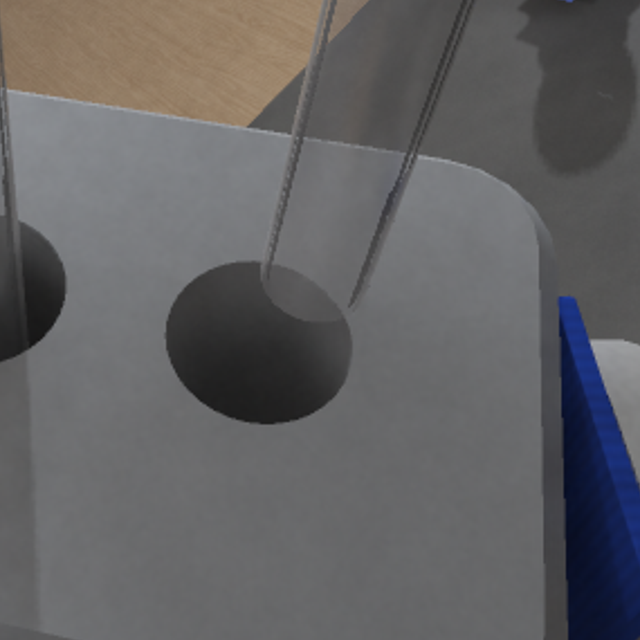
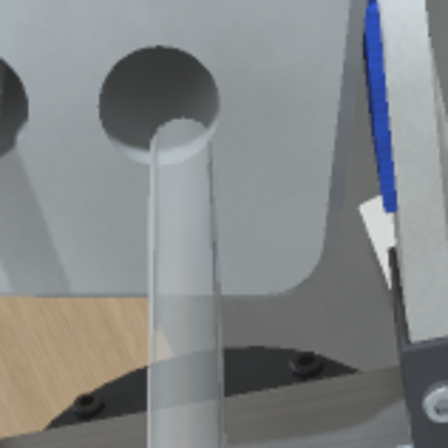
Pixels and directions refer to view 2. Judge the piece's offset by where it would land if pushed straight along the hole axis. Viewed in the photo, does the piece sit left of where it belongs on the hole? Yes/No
No
